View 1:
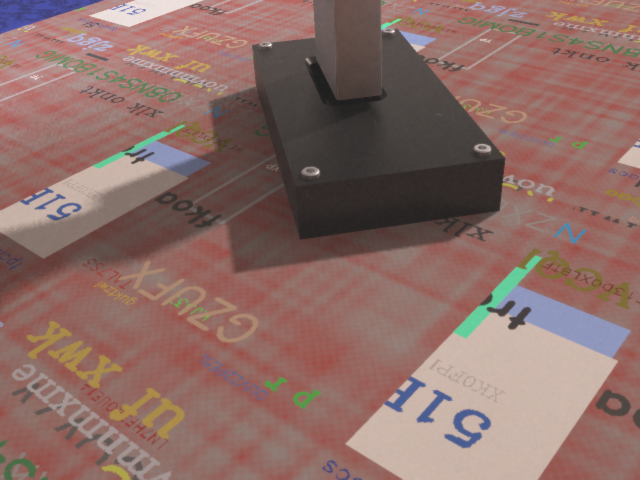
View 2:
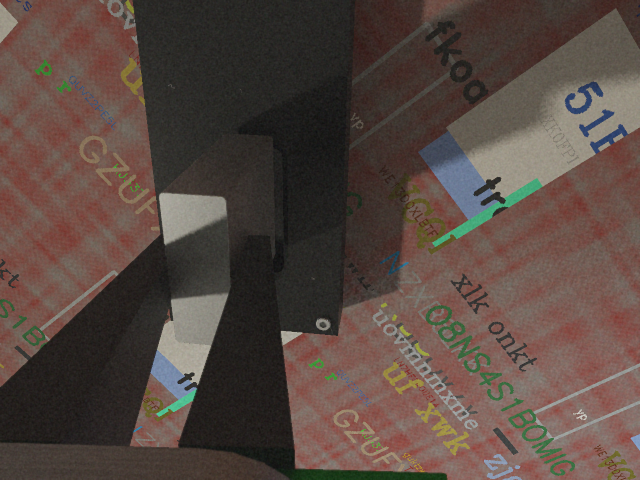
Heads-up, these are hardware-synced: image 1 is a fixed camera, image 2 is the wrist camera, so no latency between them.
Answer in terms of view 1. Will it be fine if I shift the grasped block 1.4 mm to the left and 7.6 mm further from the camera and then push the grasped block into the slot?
Yes. It's already straight, so go ahead.
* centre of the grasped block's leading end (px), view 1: (347, 75)
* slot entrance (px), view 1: (343, 77)
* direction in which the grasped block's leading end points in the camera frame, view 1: [0.05, 0.82, 0.57]
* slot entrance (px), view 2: (253, 214)
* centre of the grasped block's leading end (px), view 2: (250, 197)
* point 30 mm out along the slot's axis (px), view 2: (229, 253)
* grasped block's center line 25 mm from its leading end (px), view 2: (229, 228)
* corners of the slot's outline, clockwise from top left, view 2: (220, 147), (281, 150), (282, 275), (228, 271)
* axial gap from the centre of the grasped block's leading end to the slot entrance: 3.7 mm
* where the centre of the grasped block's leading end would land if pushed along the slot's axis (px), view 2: (252, 193)
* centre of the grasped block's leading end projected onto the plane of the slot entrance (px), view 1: (347, 84)
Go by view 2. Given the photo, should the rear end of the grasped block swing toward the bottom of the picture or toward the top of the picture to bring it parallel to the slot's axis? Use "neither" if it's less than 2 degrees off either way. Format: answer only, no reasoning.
neither
